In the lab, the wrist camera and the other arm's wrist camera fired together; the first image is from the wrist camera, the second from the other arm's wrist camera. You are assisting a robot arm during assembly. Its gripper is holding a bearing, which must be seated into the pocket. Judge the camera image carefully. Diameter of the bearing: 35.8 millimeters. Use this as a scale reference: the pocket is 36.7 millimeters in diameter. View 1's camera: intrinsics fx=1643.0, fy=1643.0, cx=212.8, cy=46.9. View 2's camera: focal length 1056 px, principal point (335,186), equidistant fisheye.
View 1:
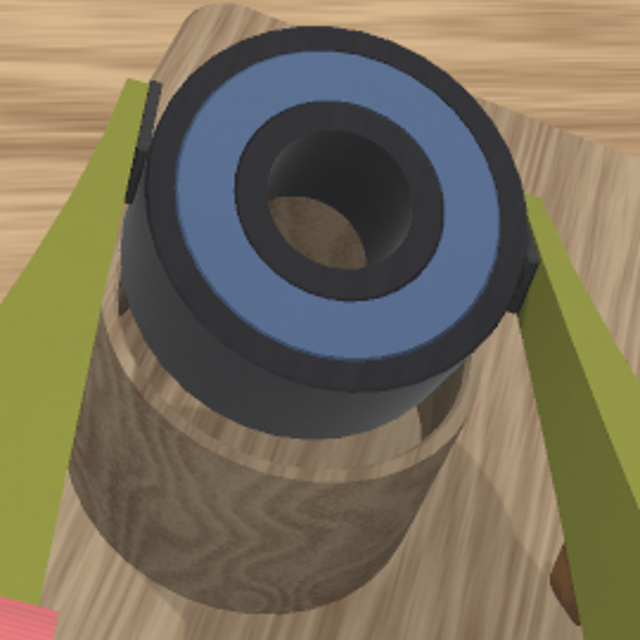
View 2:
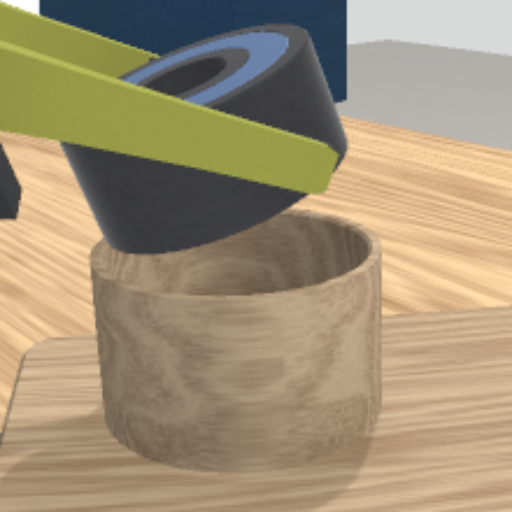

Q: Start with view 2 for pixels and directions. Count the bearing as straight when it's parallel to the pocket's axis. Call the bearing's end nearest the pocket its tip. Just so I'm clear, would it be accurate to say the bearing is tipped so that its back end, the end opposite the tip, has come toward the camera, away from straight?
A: Yes

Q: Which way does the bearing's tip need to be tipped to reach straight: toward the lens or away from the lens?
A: Toward the lens, by 7°.

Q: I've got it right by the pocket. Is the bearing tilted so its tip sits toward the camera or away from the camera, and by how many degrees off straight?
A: Tip away from the camera, 7°

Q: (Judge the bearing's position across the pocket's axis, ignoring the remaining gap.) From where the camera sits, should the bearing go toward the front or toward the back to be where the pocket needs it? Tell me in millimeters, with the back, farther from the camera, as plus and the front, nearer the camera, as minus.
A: -1.3 mm

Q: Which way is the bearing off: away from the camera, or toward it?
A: away

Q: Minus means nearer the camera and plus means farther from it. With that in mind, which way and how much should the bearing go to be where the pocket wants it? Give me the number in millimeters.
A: -1.3 mm

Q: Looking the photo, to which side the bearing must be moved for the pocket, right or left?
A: Right

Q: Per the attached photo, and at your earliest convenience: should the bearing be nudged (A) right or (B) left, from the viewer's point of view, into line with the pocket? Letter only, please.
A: A

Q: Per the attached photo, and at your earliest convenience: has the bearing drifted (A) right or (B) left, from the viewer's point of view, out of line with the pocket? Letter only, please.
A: B

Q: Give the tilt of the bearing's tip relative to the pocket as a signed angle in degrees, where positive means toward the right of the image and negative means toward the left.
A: +19°

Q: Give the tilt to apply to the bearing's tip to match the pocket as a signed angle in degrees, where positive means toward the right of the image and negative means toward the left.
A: -19°

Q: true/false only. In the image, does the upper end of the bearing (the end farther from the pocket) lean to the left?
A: true
